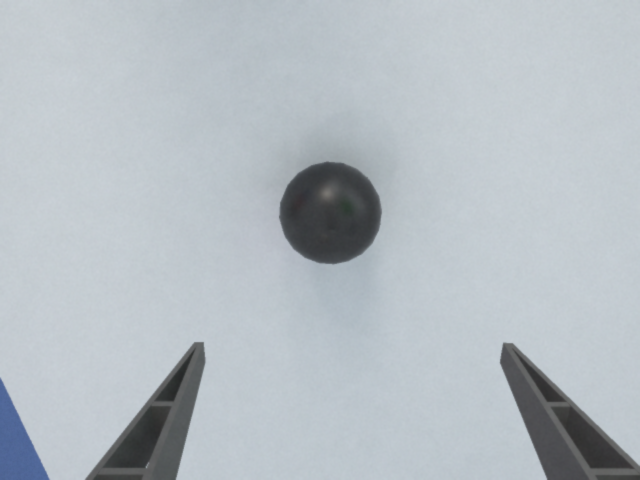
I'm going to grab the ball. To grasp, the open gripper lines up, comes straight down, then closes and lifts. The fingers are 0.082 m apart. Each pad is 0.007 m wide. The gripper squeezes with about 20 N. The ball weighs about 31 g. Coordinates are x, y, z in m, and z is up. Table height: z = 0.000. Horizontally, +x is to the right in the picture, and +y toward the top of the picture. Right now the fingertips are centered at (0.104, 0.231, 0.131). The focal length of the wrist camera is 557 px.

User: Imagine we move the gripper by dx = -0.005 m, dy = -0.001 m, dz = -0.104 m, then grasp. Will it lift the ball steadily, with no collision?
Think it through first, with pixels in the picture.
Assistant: Open fingertips: (236, 214) and (420, 215)
Their height above the table: 0.027 m
Way in: clear.
The fingers overlap it by 0.019 m from their tips.
Width at the pads: 0.044 m
Once gripped, the pads press on it about 10° from head-on.
Weight: about 31 g
Center of mass: (330, 213), 0.001 m horizontally from the middle of where it's gripped
The pads can hold that.
Answer: Yes.
